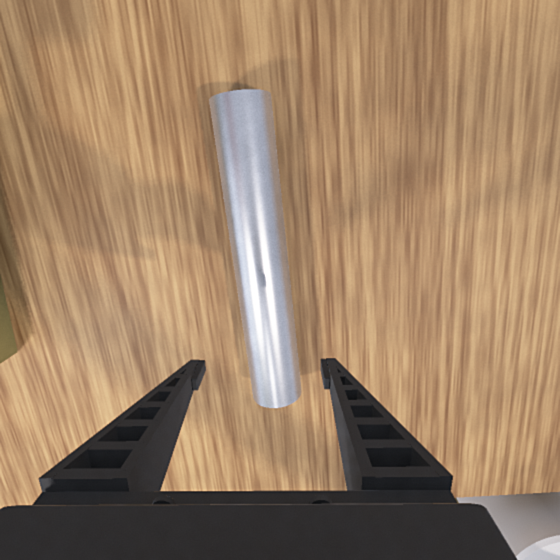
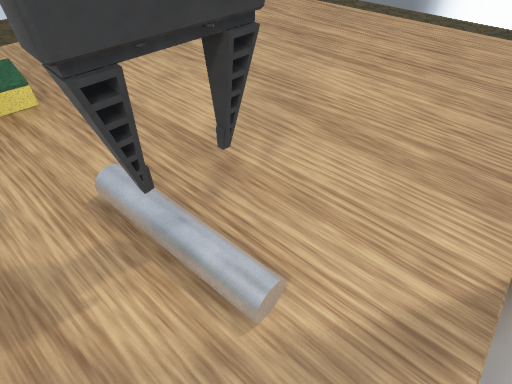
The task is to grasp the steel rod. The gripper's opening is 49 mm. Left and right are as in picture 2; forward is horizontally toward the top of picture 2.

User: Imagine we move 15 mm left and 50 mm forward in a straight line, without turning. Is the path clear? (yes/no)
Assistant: yes
